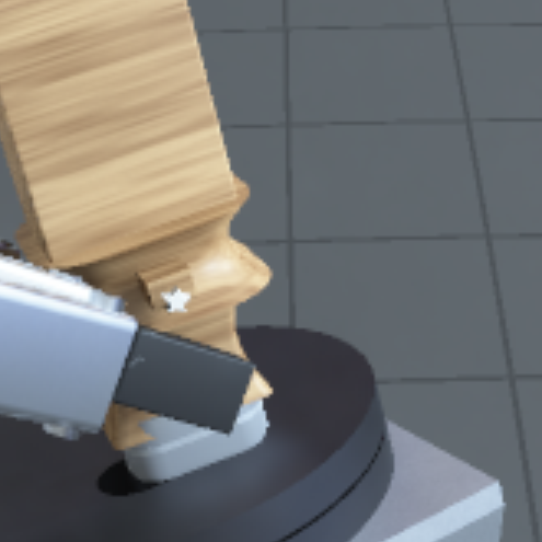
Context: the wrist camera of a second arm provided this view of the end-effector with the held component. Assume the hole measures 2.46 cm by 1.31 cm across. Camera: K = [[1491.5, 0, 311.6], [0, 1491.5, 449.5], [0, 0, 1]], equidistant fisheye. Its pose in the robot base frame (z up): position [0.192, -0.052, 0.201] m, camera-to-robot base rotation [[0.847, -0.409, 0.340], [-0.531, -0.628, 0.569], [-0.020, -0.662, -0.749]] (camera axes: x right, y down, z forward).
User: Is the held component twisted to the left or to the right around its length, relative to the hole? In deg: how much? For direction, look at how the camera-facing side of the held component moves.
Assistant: Left, 10°

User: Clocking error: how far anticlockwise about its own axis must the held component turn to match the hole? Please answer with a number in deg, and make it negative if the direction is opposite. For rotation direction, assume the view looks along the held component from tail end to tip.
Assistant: 10

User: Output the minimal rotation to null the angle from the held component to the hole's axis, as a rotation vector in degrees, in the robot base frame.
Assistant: [-2, 0, 0]

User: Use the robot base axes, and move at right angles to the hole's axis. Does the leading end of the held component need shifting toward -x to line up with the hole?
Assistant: Yes

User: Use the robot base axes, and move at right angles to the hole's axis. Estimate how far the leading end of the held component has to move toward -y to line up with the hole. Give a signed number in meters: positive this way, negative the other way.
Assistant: -0.0027

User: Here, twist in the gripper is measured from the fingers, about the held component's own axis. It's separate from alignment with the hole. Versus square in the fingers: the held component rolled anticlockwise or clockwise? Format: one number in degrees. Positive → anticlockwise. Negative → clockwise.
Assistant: -10

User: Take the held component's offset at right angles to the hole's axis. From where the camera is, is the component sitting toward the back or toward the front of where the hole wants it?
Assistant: front

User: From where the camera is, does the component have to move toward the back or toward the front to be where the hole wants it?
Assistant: back

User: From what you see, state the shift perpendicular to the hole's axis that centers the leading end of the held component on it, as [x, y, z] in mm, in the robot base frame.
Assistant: [-3.4, 2.7, -1.2]

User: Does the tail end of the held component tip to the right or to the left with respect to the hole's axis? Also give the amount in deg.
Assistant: Right, 1°
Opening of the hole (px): [172, 456]
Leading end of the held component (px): [199, 451]
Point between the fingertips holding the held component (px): [195, 373]
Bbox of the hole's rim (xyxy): [97, 419, 247, 495]
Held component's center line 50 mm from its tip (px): [107, 137]
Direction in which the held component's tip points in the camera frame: [0.22, 0.85, 0.48]
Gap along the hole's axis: 0.0004 m
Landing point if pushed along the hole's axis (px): [200, 453]
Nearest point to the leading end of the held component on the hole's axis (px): [171, 454]
